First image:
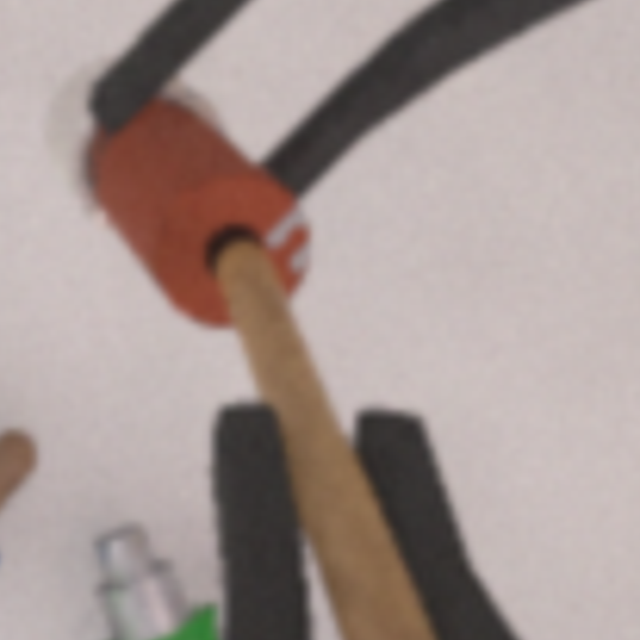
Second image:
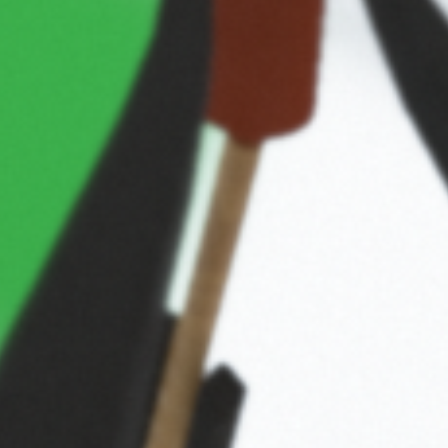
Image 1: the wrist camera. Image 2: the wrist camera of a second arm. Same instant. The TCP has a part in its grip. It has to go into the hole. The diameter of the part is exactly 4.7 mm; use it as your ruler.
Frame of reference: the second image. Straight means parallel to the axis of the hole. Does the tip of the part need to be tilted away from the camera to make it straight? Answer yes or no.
yes
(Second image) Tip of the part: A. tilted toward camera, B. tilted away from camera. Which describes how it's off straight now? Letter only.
A
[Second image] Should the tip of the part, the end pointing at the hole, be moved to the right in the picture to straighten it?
No
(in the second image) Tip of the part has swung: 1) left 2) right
2
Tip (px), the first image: (244, 269)
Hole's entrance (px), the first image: (234, 253)
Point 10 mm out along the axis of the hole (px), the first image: (269, 291)
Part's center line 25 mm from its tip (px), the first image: (287, 381)
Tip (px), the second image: (246, 133)
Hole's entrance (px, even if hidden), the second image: (252, 101)
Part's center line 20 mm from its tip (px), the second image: (212, 265)
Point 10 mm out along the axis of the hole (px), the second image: (246, 178)
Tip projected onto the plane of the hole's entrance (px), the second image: (249, 99)
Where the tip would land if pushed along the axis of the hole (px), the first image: (230, 253)
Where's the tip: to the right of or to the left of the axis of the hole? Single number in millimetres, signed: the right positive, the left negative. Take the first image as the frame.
-0.4
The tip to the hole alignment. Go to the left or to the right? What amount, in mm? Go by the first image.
0.4 mm right
